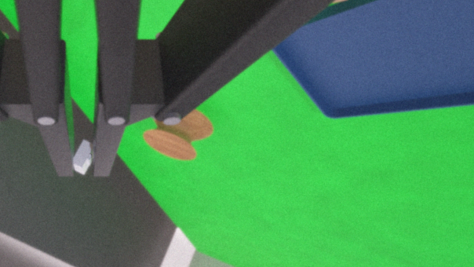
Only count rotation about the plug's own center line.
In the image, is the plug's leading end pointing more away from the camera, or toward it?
Away

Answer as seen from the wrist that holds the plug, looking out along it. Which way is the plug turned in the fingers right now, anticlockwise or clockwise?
Clockwise

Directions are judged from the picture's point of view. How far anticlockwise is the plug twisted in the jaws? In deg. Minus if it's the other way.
-28

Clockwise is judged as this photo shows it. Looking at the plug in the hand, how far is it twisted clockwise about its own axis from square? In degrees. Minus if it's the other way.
28

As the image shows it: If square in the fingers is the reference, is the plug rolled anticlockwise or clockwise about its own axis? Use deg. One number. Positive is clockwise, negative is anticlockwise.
28
